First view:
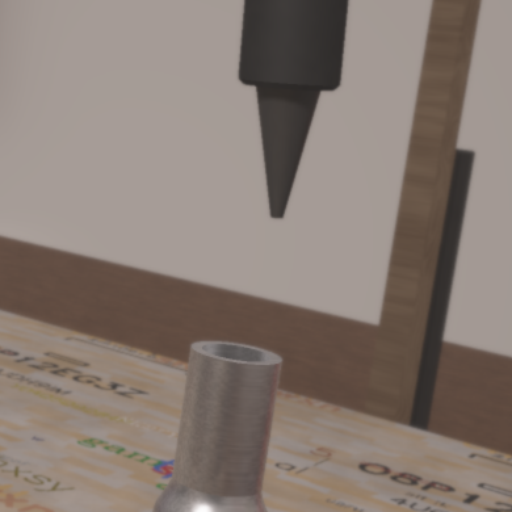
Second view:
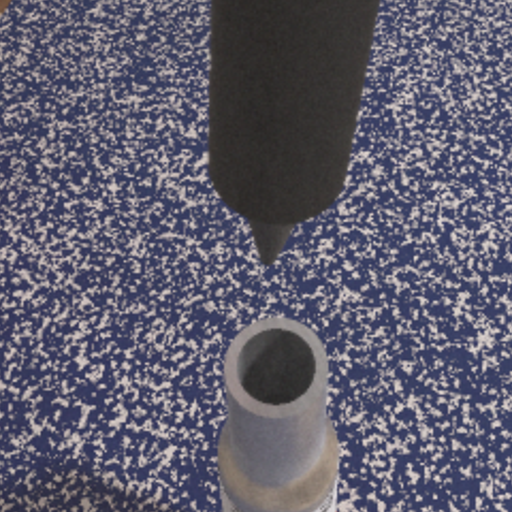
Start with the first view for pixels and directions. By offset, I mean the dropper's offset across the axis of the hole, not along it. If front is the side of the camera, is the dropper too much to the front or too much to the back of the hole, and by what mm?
Too much to the back, 0.8 mm.

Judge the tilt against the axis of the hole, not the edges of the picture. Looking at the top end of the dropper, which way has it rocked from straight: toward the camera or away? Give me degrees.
Toward the camera, 4°

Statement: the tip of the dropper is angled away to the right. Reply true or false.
true

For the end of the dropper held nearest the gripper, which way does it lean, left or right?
left

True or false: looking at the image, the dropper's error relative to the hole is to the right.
True

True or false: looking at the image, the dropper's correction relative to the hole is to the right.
False
